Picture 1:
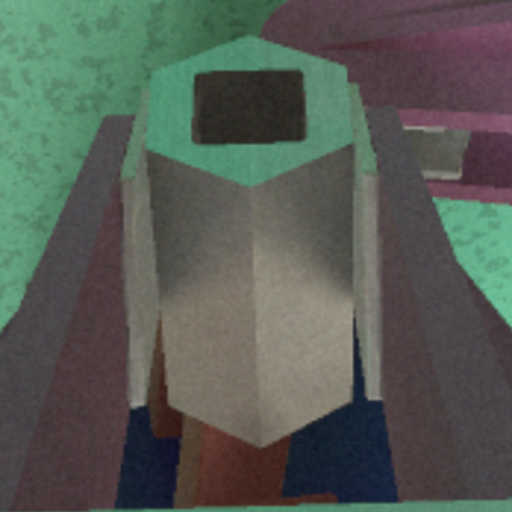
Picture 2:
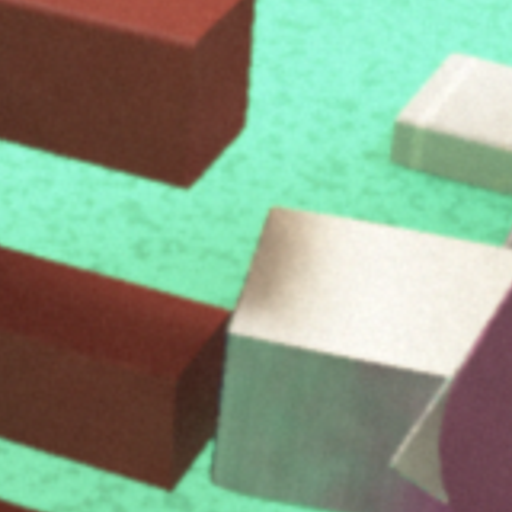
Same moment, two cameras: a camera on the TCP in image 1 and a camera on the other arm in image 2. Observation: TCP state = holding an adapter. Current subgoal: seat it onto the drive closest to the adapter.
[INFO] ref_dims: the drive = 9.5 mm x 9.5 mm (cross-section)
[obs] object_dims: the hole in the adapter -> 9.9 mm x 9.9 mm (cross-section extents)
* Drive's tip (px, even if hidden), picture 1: (246, 347)
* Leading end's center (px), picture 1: (259, 362)
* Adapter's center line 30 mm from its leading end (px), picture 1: (250, 129)
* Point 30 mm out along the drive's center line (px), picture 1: (278, 117)
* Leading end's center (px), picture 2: (250, 354)
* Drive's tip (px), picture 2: (202, 401)
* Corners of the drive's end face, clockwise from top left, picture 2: (234, 306), (225, 420), (169, 497), (175, 379)
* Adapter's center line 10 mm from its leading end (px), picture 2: (403, 385)
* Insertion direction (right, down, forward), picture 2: [-0.92, -0.28, 0.27]
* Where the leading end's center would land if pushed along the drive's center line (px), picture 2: (205, 341)
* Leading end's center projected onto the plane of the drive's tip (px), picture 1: (256, 384)

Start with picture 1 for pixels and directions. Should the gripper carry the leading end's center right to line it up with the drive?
No

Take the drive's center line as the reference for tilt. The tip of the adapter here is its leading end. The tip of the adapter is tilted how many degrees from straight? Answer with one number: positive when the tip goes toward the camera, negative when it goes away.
-2.5°

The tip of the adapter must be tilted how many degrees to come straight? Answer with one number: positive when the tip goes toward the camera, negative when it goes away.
+2.5°

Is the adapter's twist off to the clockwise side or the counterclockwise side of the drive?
clockwise

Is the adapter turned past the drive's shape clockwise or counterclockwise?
clockwise

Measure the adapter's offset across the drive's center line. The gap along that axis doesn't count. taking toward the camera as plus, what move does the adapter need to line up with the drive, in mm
-5 mm

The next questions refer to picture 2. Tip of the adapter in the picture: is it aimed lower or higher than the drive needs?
lower

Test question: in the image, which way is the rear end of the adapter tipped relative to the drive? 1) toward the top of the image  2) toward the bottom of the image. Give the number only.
1
